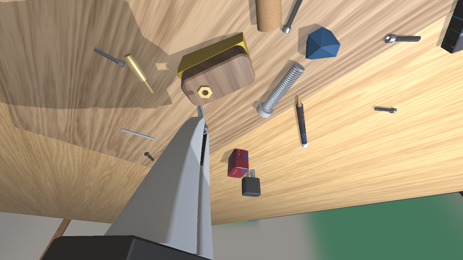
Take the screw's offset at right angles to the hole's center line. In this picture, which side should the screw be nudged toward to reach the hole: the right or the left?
It should be nudged toward the right.

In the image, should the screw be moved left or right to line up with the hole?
Right

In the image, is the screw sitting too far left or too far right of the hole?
Left
